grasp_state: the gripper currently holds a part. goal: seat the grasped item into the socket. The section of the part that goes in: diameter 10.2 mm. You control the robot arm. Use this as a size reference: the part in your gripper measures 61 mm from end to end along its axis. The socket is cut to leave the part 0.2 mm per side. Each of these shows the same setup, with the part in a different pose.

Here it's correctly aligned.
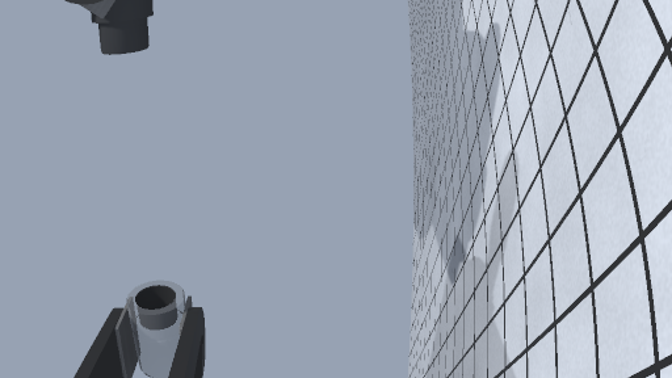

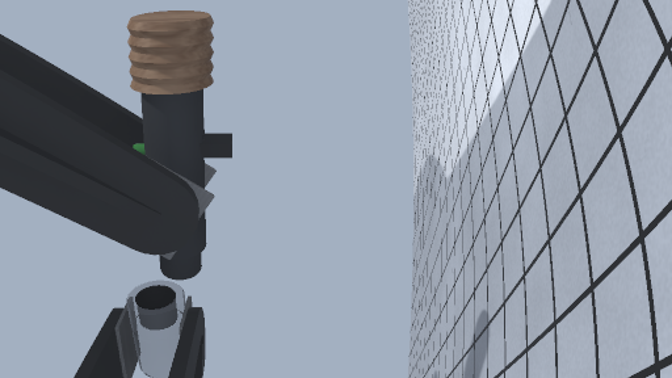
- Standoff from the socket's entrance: 10.9 mm

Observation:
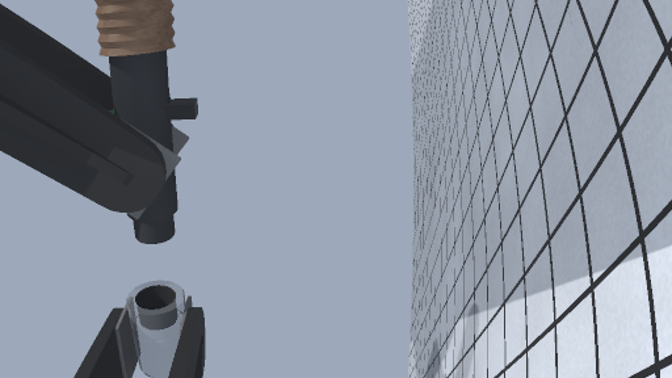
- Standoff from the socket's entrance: 16.6 mm

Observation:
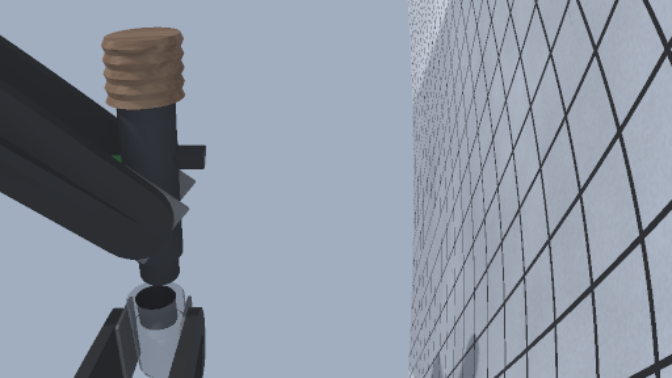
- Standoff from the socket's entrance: 7.2 mm
